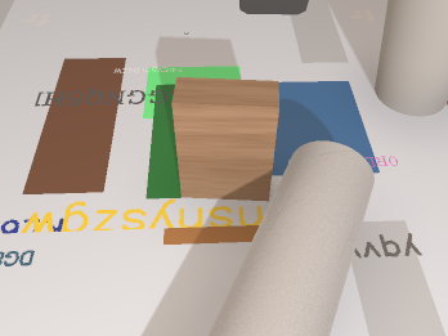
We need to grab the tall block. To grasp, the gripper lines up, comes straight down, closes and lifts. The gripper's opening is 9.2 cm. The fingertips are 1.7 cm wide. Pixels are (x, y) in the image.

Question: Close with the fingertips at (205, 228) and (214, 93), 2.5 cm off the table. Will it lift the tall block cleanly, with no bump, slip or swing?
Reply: Yes.
